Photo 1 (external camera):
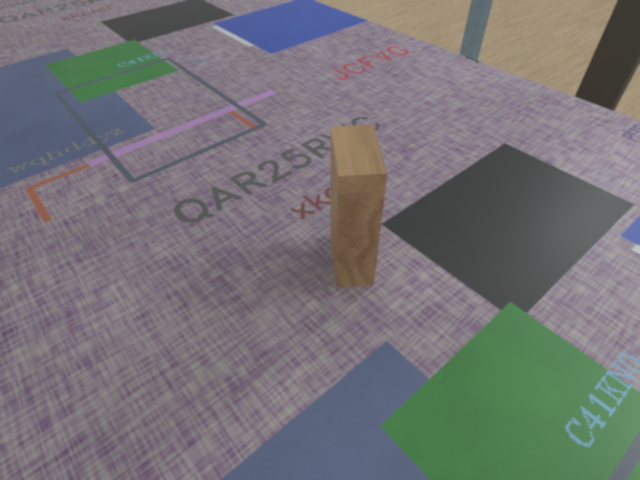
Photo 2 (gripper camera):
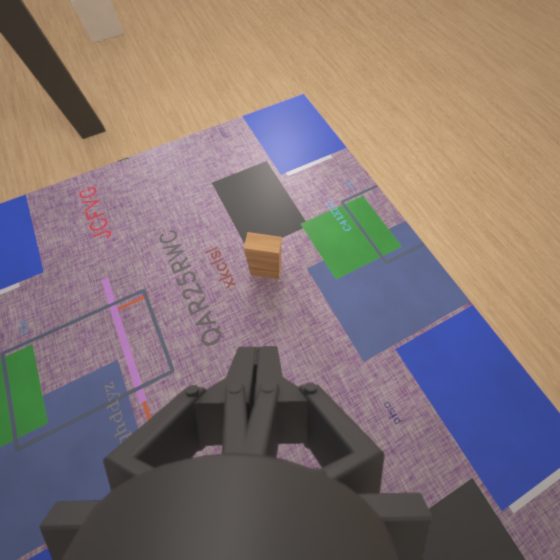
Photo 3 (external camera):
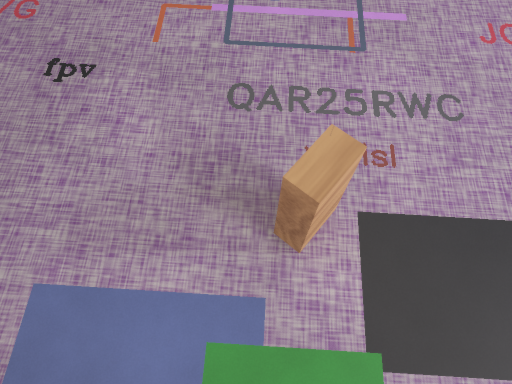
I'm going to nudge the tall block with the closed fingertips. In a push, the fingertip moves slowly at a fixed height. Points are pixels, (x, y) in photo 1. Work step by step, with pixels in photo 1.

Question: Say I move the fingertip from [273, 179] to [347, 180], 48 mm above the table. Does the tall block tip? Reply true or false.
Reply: Center of mass: [353, 210]
The push is 48 mm up, and the edge of the base is 9 mm past the center of mass.
Tipping takes table friction over about 0.2, and most tables have more.
Answer: true
